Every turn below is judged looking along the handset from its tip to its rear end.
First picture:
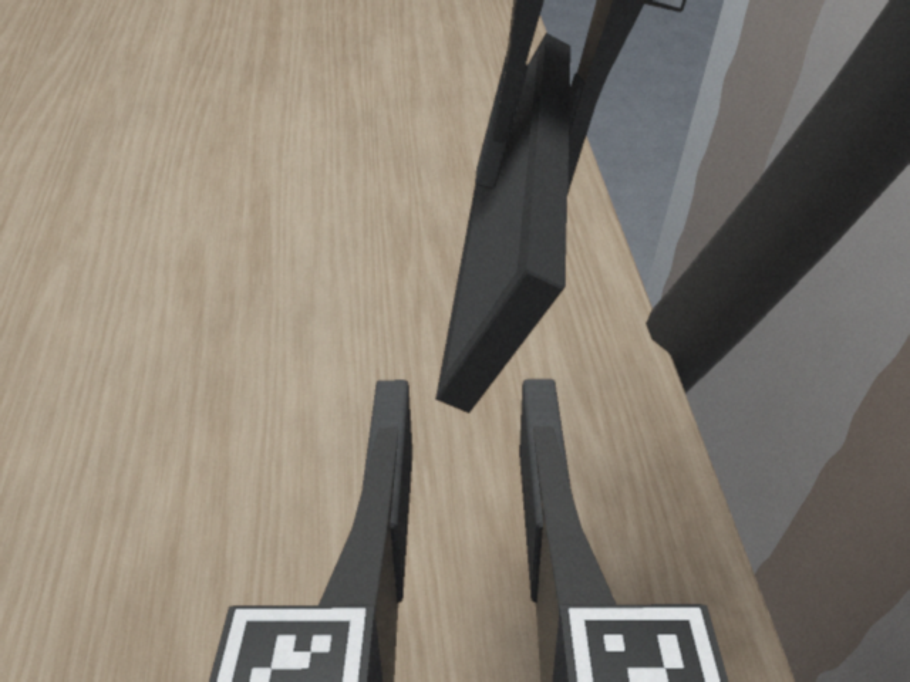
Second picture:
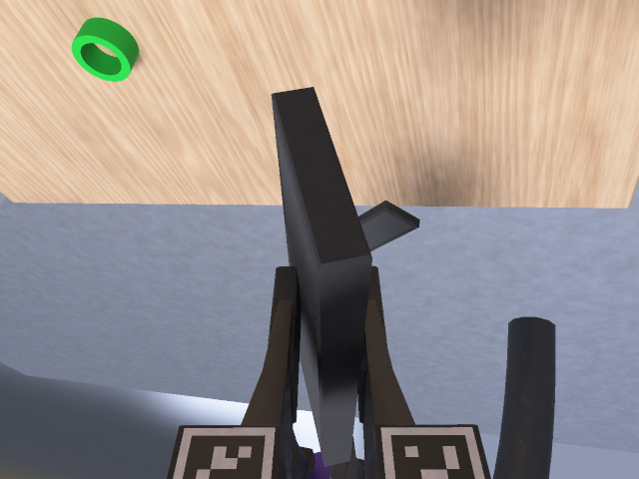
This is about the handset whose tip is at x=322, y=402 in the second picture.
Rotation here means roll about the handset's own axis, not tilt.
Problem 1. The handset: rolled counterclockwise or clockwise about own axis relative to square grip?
Clockwise
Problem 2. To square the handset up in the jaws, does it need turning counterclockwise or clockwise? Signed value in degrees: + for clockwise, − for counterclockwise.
-13
